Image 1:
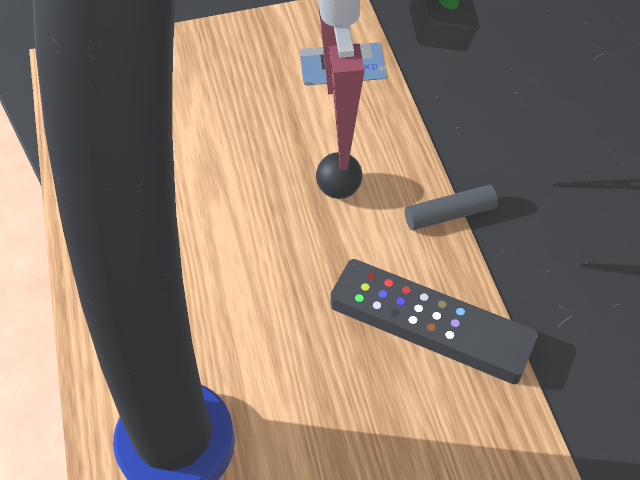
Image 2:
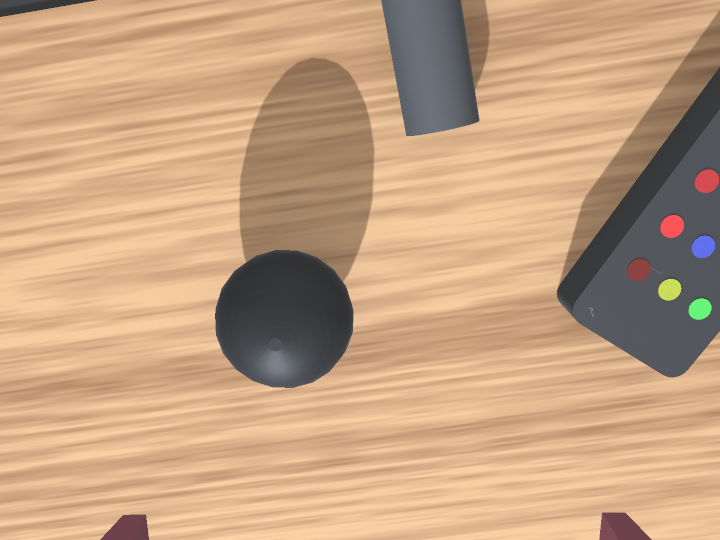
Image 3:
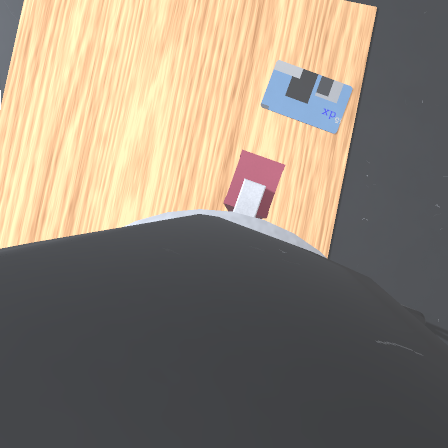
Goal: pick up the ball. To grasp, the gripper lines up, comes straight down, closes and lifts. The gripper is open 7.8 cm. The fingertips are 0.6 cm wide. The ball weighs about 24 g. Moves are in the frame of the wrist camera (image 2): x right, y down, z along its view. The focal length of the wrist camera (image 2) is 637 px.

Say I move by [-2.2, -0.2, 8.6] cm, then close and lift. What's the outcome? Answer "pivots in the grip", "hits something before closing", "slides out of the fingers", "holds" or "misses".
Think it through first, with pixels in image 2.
Open fingertips: [168, 410] and [422, 408]
Their height above the table: 3.1 cm
Way in: clear.
Between the pads: nothing. They close 0.5 cm to the side of it.
Answer: misses

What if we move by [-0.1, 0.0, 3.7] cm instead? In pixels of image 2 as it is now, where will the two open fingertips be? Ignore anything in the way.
[198, 464] and [538, 462]

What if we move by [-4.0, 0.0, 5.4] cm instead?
[63, 443] and [366, 441]
